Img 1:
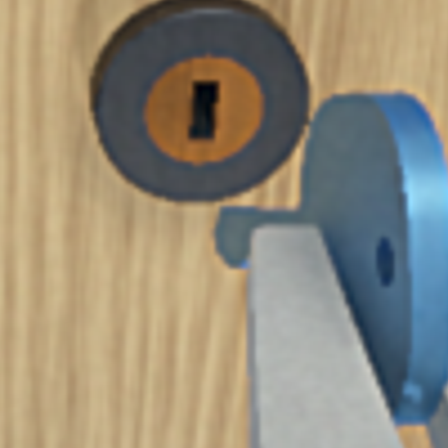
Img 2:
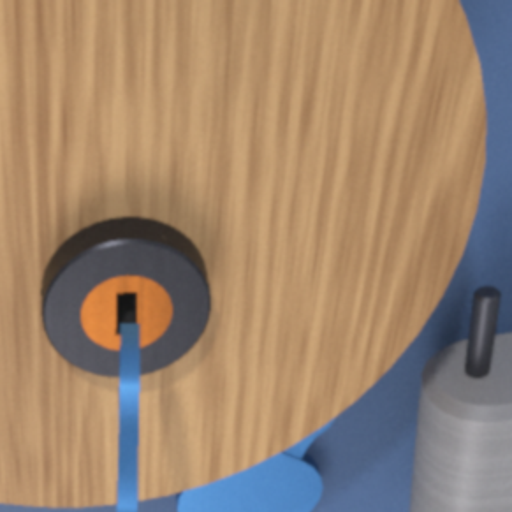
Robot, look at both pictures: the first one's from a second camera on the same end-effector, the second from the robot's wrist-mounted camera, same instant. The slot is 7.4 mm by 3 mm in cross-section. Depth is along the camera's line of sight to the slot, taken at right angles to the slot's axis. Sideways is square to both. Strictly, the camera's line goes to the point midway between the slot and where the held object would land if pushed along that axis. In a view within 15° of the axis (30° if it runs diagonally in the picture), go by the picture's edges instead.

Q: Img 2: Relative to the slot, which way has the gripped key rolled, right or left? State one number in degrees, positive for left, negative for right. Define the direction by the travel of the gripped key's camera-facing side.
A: 0

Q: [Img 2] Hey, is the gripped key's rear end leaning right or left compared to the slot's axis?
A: left

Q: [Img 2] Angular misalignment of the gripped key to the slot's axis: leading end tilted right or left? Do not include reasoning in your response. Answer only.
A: right

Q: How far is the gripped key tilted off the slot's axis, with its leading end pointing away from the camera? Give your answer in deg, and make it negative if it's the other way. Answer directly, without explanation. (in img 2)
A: -27

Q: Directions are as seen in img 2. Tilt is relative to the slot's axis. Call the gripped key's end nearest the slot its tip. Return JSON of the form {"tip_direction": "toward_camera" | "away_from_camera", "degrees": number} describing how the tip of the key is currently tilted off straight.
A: {"tip_direction": "toward_camera", "degrees": 27}

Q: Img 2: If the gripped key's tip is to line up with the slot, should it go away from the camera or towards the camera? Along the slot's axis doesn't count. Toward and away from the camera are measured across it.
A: away

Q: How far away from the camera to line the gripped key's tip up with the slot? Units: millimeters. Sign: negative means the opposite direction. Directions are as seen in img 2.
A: 8.5

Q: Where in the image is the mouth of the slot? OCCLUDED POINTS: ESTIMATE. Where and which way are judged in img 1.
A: (203, 110)

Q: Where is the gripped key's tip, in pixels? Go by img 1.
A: (225, 239)

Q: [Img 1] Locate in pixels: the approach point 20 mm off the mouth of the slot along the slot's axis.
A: (239, 195)

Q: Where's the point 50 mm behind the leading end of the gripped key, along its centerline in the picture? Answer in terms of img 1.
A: (395, 259)

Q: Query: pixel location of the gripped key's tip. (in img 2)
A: (130, 326)

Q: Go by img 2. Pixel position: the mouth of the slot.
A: (126, 313)

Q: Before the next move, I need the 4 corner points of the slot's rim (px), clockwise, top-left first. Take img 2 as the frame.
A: (115, 292), (137, 291), (136, 334), (115, 335)

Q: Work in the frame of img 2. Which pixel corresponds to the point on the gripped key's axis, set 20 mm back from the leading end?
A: (127, 474)

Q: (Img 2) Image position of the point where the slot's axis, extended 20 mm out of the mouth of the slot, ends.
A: (135, 408)

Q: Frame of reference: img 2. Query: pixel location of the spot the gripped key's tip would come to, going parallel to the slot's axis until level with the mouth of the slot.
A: (123, 263)

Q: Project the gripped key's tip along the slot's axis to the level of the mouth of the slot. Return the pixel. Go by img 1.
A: (202, 178)
